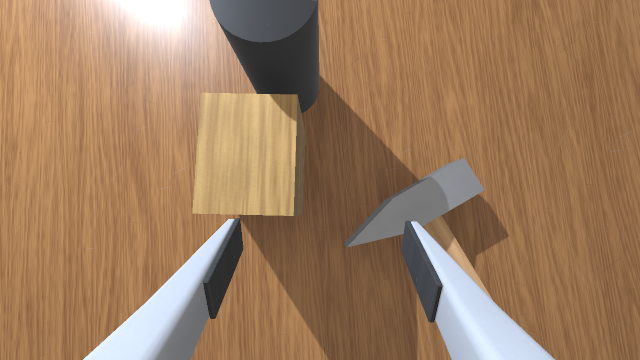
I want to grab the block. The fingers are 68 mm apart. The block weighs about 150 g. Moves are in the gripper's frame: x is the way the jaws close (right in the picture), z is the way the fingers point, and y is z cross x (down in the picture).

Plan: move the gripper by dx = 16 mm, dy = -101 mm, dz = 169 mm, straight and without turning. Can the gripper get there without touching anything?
No.

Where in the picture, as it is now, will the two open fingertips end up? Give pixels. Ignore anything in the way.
[302, 9] and [386, 10]

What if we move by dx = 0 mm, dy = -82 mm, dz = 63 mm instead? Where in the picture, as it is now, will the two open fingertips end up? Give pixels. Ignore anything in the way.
[257, 26] and [392, 27]

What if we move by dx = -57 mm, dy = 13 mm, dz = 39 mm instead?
[161, 212] and [281, 213]

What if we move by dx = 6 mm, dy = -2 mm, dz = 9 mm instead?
[260, 218] and [411, 220]

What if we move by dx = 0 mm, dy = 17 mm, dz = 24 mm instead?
[257, 234] and [387, 236]

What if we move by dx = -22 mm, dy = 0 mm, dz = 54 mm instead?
[228, 181] and [343, 182]

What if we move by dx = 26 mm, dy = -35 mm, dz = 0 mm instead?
[301, 156] and [483, 158]

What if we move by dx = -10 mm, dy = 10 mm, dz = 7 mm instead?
[227, 243] and [374, 245]

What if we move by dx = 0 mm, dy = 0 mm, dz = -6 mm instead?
[238, 242] and [406, 244]
